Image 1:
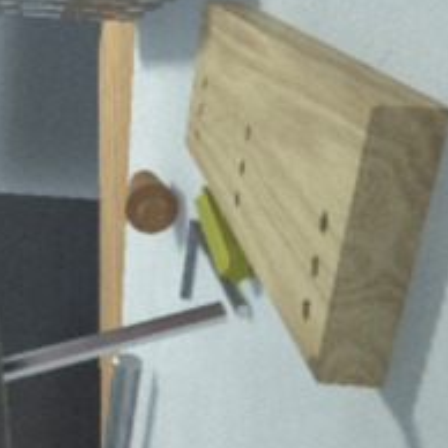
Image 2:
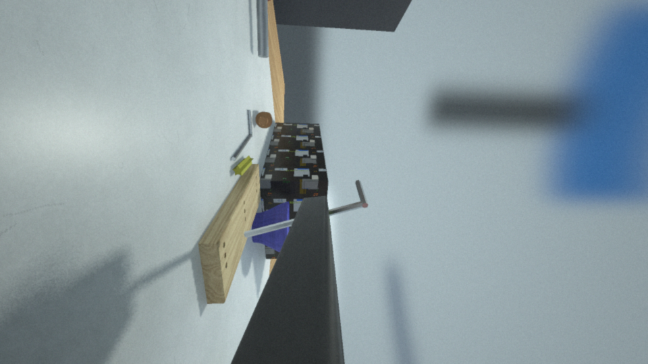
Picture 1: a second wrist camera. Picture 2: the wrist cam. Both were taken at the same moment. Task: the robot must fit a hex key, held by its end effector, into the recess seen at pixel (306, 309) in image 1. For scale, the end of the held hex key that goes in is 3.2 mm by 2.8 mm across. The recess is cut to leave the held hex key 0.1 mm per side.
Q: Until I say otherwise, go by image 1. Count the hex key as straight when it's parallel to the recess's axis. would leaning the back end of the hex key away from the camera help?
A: no

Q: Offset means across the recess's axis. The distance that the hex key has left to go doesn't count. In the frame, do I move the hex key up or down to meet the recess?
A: up

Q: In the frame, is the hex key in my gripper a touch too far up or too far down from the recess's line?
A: down

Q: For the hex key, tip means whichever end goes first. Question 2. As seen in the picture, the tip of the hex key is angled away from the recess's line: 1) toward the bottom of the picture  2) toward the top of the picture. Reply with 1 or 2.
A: 2

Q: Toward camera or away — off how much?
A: 5.2 mm away from the camera.
